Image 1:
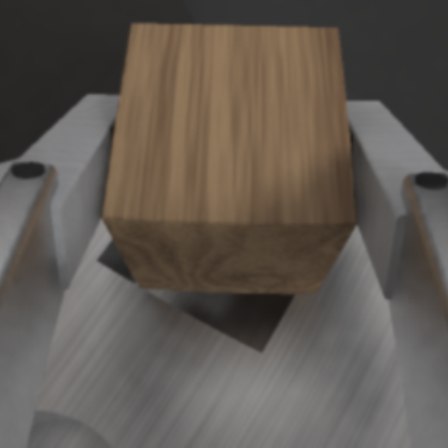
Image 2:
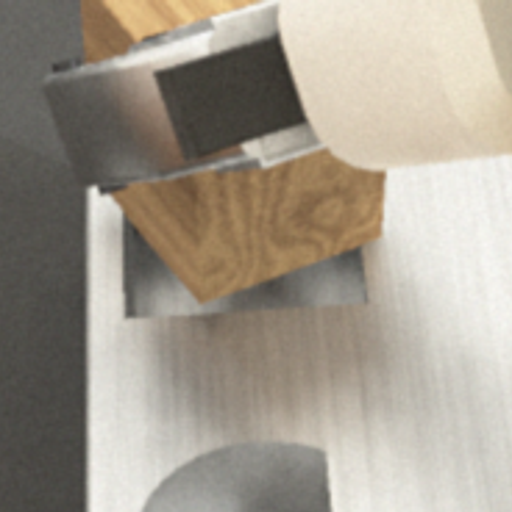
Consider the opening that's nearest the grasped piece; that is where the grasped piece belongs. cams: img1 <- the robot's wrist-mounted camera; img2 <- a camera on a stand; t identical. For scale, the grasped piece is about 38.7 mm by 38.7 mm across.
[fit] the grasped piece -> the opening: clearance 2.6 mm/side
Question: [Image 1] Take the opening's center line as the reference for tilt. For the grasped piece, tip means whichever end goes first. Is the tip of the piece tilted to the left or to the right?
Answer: The tip is tilted to the left.
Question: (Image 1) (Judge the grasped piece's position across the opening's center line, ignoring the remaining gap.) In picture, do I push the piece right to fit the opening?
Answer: No
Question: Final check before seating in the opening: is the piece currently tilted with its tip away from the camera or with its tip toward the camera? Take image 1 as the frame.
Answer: It is tilted with its tip 5° away from the camera.
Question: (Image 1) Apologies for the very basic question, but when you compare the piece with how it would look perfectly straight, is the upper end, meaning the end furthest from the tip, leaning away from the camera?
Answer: No
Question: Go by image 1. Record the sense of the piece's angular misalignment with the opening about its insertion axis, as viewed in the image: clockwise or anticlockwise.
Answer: anticlockwise
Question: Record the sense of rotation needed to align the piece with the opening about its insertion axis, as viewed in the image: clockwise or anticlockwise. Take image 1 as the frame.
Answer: clockwise
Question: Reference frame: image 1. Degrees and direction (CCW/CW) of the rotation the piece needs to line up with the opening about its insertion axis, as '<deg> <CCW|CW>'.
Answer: 28 CW
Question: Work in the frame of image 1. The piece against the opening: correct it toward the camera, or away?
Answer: toward the camera
